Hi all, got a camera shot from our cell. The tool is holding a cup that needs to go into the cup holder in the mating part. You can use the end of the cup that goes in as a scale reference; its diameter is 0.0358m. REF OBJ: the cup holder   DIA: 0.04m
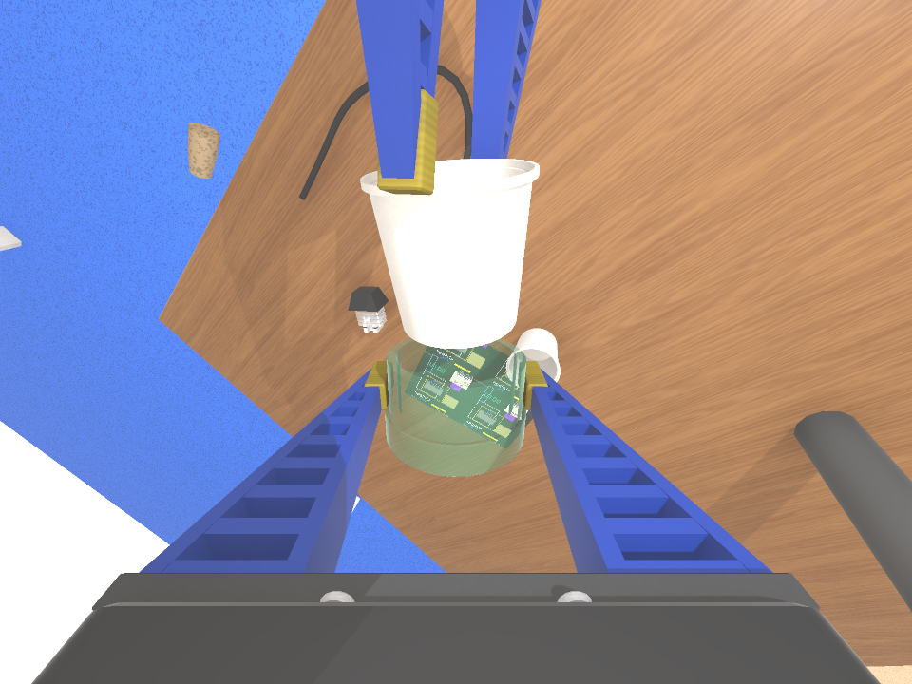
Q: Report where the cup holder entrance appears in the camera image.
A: (456, 355)

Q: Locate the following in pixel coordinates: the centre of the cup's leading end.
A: (459, 317)

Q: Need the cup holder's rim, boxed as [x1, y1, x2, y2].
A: [396, 334, 516, 382]

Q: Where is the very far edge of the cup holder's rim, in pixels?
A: (457, 334)

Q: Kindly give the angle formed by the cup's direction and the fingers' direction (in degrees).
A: 20°

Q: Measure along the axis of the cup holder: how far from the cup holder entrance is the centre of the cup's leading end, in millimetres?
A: 13.4 mm

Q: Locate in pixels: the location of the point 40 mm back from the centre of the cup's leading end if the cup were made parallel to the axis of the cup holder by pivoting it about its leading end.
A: (462, 180)

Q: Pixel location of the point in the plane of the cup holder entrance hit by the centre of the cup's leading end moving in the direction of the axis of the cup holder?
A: (458, 356)

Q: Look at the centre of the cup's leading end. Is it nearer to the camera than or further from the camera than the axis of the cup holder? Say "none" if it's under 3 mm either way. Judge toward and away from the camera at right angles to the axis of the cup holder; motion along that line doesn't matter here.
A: none

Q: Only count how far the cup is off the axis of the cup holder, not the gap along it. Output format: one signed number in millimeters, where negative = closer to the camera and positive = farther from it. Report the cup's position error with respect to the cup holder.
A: -1.5

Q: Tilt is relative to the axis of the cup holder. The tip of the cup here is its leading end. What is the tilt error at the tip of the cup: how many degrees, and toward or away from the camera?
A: 11° away from the camera

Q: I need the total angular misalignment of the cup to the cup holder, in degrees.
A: 12°
